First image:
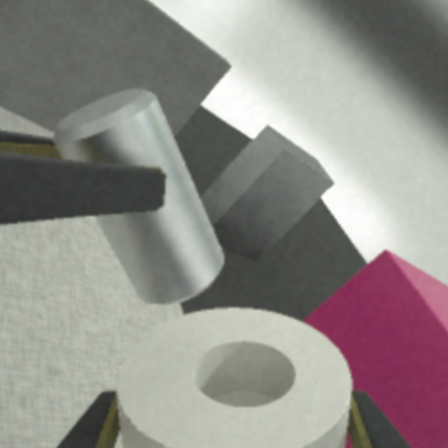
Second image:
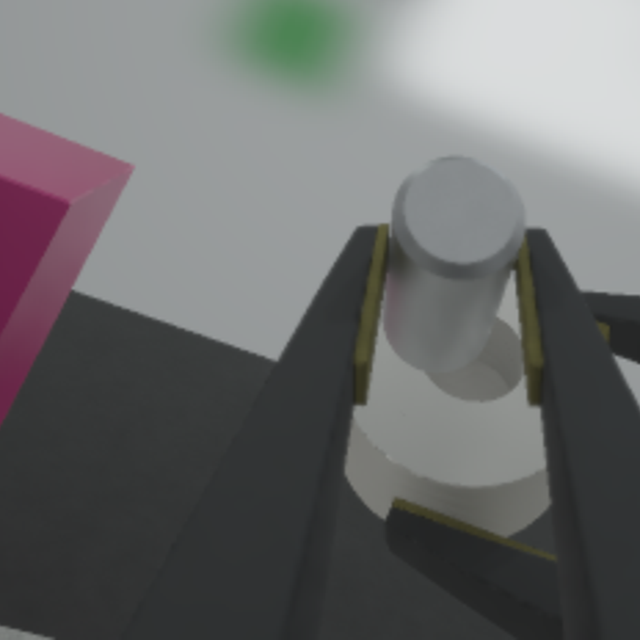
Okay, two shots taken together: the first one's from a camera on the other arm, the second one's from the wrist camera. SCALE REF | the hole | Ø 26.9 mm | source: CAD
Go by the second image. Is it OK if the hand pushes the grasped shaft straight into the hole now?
Not yet. Tilt the grasped shaft's tail end 20 deg away from the viewer, pivoting on its tip. Move the grasped shaft 9.6 mm to the right and 14.1 mm away from the viewer. Then slide it straight in.
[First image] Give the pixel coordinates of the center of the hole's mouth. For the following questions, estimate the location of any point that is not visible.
[244, 371]
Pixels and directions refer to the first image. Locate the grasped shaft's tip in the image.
[182, 278]
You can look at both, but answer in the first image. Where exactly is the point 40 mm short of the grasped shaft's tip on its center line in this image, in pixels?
[114, 137]
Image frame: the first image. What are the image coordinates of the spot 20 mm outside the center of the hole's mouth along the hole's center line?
[245, 305]
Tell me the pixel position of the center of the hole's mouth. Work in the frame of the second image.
[472, 352]
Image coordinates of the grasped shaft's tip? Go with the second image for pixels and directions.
[436, 317]
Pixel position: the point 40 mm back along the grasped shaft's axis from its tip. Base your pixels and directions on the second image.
[456, 227]
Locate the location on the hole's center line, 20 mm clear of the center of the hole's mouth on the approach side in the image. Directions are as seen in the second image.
[484, 291]
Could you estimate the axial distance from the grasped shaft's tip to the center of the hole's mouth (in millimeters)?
24.1 mm
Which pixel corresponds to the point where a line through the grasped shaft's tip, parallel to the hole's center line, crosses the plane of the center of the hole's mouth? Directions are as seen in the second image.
[423, 394]
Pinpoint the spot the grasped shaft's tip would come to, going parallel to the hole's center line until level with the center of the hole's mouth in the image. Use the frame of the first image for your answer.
[186, 356]
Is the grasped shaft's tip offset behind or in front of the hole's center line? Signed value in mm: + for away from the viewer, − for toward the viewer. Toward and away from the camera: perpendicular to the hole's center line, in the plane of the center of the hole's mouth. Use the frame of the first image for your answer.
7.2
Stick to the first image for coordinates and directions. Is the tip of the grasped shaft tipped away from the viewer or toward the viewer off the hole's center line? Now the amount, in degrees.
away, 5 deg
